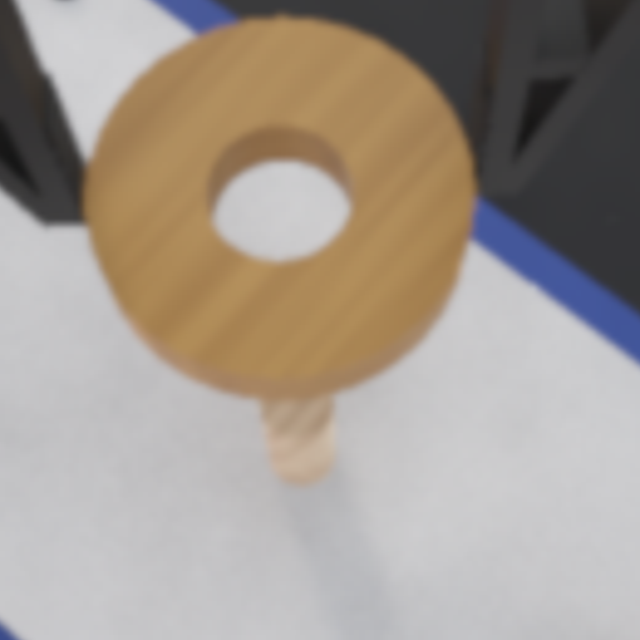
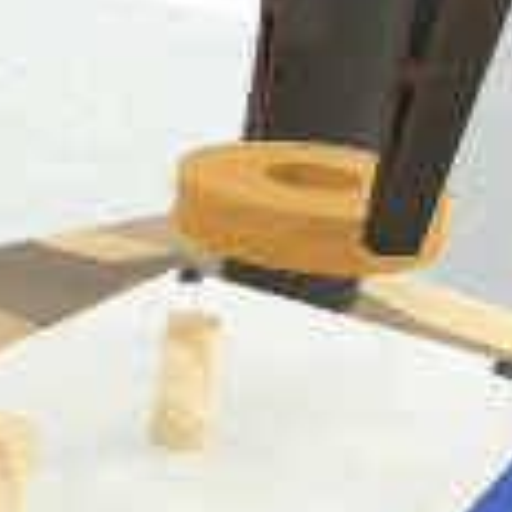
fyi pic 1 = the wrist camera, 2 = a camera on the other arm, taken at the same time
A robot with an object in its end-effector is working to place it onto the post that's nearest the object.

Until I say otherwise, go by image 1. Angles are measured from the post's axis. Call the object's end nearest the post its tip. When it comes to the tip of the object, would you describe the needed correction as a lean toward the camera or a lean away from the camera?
Toward
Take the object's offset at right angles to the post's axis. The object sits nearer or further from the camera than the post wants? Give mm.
Further, 14.5 mm.
